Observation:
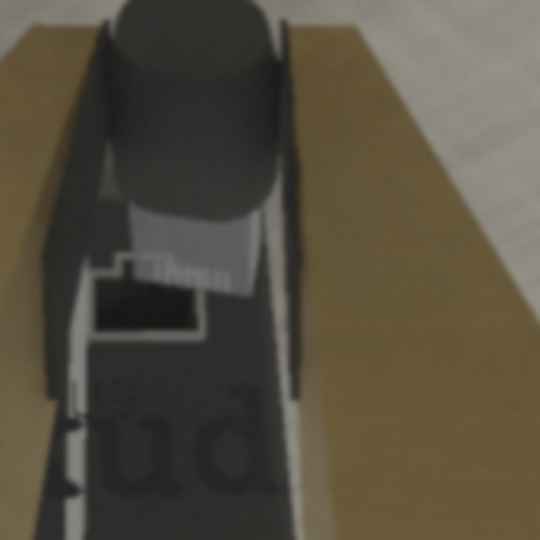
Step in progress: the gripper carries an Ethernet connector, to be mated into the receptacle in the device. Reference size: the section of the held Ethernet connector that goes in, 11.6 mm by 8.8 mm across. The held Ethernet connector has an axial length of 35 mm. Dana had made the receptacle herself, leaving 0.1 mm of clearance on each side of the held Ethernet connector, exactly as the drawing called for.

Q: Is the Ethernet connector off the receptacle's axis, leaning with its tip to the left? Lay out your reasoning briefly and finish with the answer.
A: Tip at (198, 259)
30 mm back along its center line: (192, 65)
If it were straight, that would be at (237, 65)
The difference has a component of 44.3 px to the left
At about 11.37 px/mm, that's 44.3 / 11.37 = 3.9 mm
Its back end leans asin(3.9 / 30) = 7° that way, so its tip points to the right
So: no
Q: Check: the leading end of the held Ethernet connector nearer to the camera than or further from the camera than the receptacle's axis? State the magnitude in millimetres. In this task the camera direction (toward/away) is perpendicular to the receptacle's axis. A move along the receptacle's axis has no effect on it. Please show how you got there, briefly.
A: Tip at (198, 259), receptacle at (145, 304)
Gap along the axis ≈ 20.8 mm
Pushed straight in, it lands at (177, 366)
Its miss has a component of 55.9 px nearer to the camera
Scale that way ≈ 8.41 px/mm
Offset = 55.9 / 8.41 = 6.6 mm
So: nearer, 6.6 mm
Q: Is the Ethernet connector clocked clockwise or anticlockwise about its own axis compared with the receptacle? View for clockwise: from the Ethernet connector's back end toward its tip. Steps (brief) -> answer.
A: Across its tip, its midline runs from (142, 250) to (255, 267)
Matched to the receptacle, that would run from (141, 263) to (256, 255)
So it's rolled about 14° clockwise
So: clockwise
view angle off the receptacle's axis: 31°
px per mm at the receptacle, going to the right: 8.8
